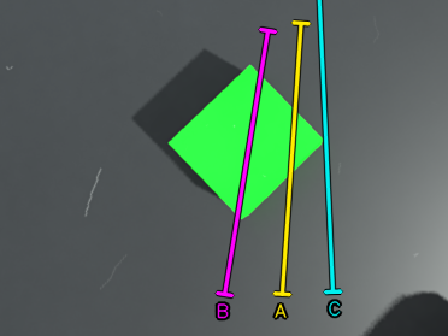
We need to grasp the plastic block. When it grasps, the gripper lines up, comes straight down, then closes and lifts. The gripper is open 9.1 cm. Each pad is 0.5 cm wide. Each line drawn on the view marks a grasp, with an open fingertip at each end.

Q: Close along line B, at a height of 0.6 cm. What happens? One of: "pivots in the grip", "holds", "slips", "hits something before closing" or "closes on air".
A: holds
